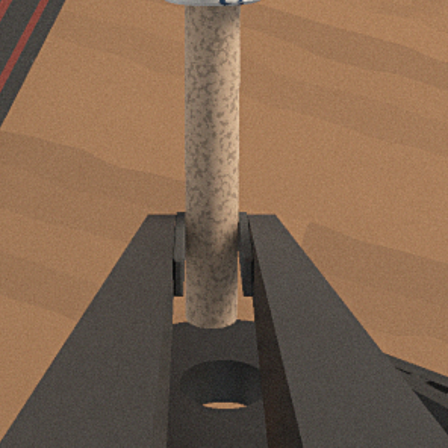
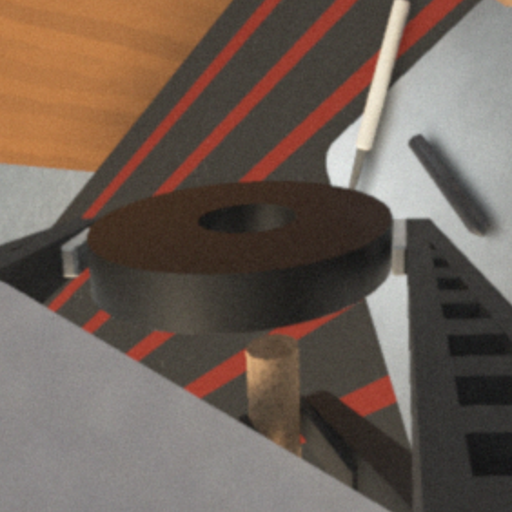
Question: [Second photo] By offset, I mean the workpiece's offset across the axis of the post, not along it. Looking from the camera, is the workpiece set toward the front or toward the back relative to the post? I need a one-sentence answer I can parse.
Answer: It is set toward the back.
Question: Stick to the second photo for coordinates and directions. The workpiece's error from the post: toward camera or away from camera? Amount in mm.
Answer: Away from camera, 1.7 mm.
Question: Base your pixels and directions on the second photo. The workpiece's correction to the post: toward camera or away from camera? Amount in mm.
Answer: Toward camera, 1.7 mm.
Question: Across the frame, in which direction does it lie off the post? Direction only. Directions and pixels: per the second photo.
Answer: left
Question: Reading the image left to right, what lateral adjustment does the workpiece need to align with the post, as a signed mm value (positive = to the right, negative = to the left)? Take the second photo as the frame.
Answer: +3.2 mm
